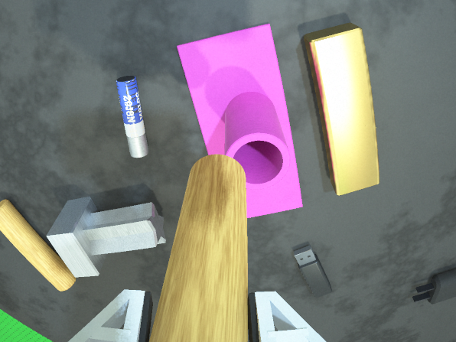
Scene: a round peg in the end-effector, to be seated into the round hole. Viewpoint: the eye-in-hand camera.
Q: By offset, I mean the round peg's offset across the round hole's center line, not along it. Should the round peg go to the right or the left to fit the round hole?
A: It should go to the right.
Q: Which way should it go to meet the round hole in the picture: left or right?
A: Right
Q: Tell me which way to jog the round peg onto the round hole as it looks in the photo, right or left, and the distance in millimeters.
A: Right, 15.3 millimeters
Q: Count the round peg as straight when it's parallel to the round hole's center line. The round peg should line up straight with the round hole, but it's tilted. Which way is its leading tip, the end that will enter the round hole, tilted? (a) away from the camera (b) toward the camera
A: a
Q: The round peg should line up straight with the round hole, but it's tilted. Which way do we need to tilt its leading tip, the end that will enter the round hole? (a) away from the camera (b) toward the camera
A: b
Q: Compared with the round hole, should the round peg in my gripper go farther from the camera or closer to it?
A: It should go farther from the camera.
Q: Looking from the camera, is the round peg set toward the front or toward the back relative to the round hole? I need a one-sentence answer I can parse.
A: It is set toward the front.
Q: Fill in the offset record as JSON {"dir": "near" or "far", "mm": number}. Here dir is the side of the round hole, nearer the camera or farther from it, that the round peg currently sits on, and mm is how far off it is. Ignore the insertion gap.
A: {"dir": "near", "mm": 6.6}
